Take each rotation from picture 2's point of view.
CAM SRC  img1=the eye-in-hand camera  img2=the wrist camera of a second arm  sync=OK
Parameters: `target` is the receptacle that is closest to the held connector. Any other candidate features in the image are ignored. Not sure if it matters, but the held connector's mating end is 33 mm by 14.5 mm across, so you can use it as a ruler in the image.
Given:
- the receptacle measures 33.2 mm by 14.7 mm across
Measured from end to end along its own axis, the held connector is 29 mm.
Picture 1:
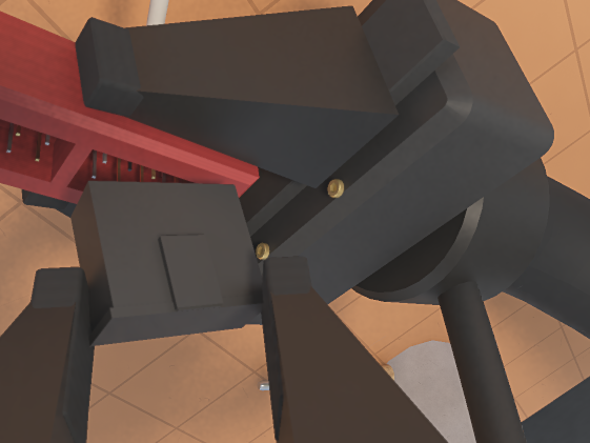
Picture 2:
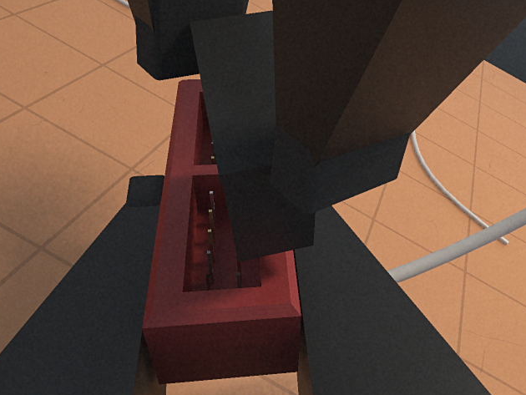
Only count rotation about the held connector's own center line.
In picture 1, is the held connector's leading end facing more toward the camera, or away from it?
away

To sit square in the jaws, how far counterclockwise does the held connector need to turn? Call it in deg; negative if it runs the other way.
25
